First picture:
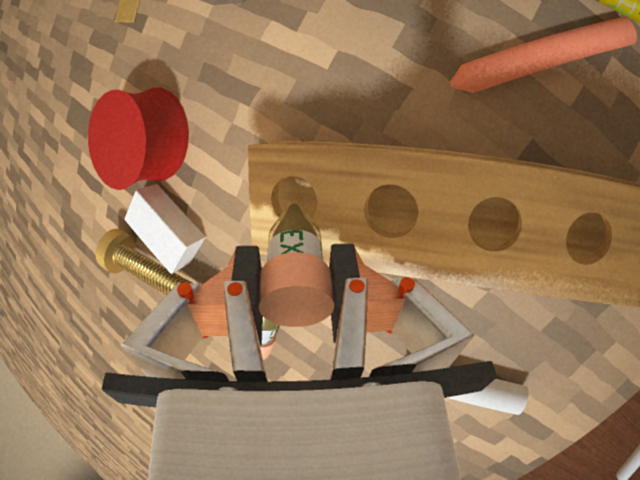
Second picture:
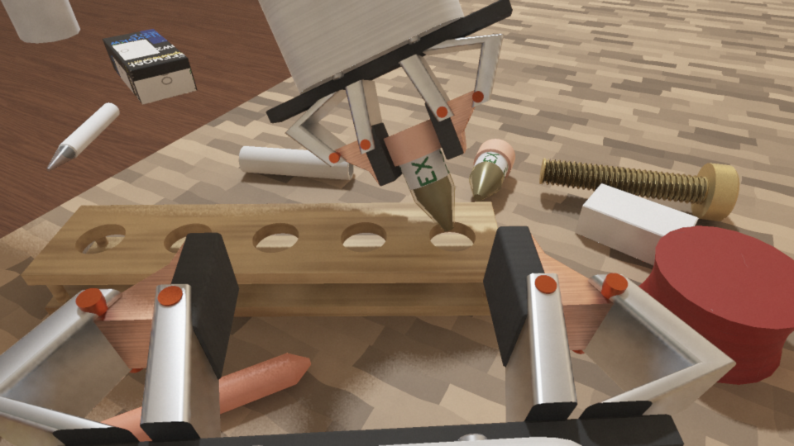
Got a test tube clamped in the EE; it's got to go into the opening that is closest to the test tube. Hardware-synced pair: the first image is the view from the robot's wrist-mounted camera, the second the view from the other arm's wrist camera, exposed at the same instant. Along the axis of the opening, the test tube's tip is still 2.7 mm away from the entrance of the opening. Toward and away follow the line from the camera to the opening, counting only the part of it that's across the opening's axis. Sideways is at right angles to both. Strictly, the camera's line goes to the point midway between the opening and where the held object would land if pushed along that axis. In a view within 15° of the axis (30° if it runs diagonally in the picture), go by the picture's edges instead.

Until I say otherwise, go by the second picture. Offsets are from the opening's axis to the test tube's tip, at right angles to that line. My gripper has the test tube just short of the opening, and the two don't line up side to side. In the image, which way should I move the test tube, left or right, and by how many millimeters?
Right, 1.6 mm
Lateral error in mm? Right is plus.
-1.6 mm
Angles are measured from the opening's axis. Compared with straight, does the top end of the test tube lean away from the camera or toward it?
away
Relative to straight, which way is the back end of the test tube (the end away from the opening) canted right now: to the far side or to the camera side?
Far side
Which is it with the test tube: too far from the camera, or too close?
Too far from the camera, 1.1 mm.
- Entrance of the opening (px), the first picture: (293, 201)
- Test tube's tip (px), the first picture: (294, 206)
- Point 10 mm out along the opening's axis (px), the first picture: (282, 207)
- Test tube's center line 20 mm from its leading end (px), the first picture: (294, 242)
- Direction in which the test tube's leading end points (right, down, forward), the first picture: [-0.07, -0.71, 0.70]
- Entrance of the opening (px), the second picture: (452, 236)
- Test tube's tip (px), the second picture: (449, 229)
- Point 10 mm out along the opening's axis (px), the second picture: (453, 218)
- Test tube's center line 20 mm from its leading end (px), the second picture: (432, 188)
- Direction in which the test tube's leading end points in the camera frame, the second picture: [0.39, 0.91, 0.18]
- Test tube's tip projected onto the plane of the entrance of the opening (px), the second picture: (448, 234)
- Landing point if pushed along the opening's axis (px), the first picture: (296, 204)
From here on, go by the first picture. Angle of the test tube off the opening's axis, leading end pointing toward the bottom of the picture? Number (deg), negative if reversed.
-34
